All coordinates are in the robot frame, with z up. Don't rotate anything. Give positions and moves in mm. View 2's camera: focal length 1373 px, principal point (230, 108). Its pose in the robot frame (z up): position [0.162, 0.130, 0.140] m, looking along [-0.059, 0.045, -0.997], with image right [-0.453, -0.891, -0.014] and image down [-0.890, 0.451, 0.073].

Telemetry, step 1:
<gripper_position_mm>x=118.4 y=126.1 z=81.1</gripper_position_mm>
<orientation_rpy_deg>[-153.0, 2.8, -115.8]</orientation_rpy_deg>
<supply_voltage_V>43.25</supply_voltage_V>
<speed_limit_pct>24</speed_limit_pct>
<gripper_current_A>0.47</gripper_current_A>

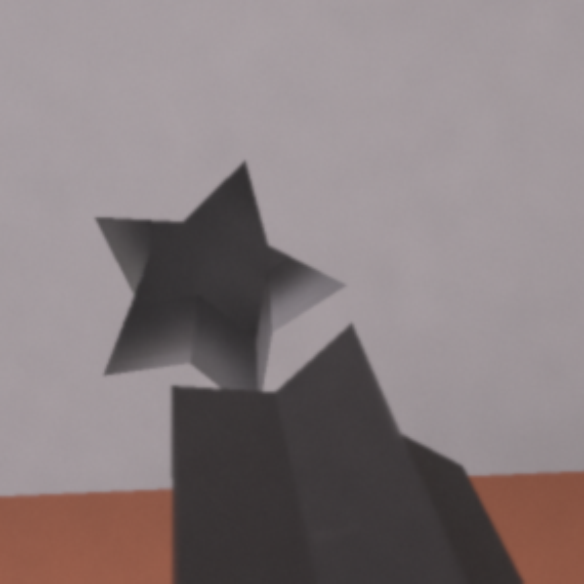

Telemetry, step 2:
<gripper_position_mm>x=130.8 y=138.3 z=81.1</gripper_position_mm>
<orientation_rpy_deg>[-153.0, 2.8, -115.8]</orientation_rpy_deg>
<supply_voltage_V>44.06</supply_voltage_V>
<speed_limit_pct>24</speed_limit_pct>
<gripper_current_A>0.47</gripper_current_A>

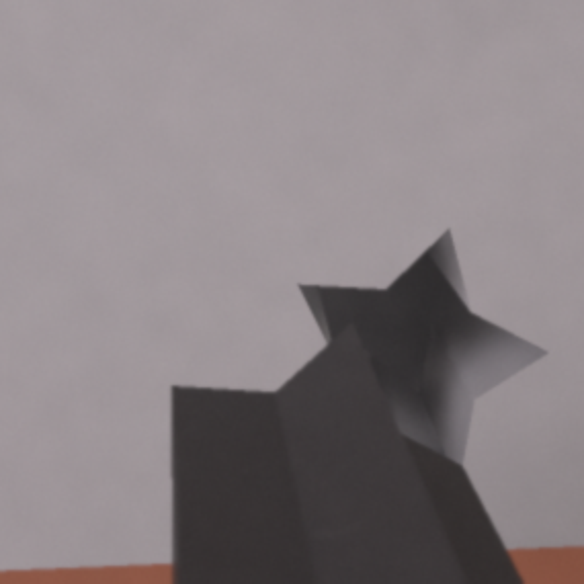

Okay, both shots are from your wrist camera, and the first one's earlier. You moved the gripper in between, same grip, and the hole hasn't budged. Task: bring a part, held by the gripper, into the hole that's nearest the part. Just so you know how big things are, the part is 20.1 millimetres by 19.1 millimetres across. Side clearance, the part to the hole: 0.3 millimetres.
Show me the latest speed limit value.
24%

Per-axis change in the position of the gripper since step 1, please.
x=12.4 y=12.2 z=0.0
